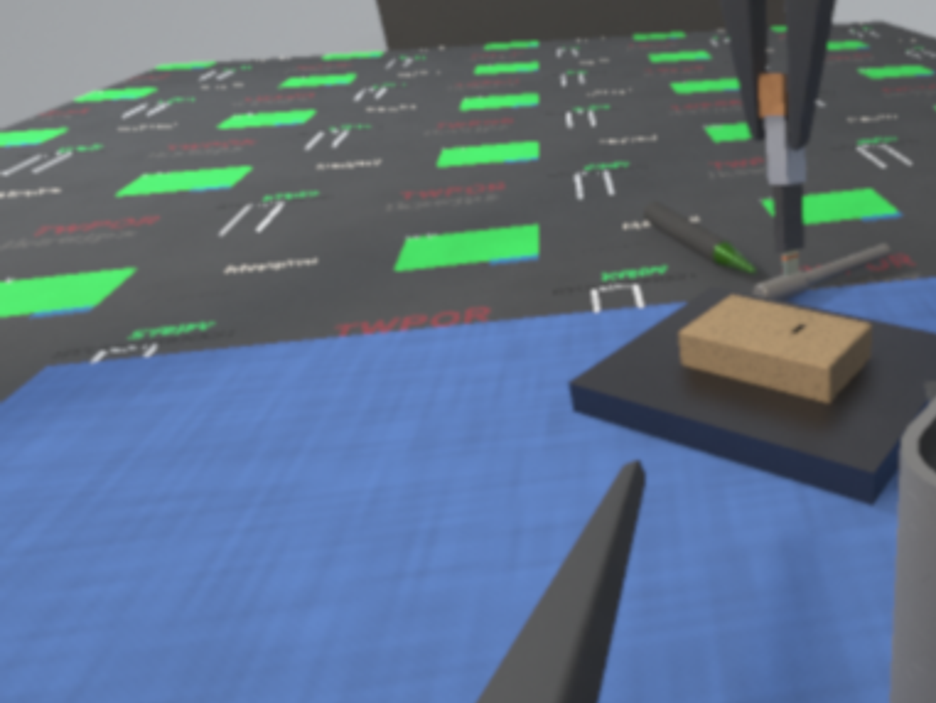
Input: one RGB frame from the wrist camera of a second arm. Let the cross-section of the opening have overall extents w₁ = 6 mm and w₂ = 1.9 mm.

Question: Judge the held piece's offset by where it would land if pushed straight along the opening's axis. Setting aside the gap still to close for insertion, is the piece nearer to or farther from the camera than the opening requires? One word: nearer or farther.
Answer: nearer
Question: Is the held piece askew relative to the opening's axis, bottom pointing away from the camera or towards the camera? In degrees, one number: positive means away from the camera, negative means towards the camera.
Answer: -10.9
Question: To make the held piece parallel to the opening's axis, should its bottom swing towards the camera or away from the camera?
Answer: Away
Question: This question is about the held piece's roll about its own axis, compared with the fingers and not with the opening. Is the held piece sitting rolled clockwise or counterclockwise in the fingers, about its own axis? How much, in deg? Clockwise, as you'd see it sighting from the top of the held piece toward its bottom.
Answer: Hard to tell from this view: somewhere between 51.0° clockwise and 11.0° counterclockwise. A closer look or another angle would help.
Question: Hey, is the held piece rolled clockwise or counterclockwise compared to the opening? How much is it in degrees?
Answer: Can't tell exactly from this view: somewhere between 47.0° clockwise and 15.0° counterclockwise. I'd look again from closer, or from another side.
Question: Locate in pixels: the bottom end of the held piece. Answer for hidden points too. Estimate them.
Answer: [791, 273]
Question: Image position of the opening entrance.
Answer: [798, 328]
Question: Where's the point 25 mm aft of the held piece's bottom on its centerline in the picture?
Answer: [787, 185]
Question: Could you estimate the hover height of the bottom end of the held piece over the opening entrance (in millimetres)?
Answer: 19
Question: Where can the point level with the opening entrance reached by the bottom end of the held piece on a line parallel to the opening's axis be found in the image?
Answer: [792, 334]
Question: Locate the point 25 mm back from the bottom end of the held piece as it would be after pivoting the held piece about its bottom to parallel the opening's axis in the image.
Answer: [789, 189]
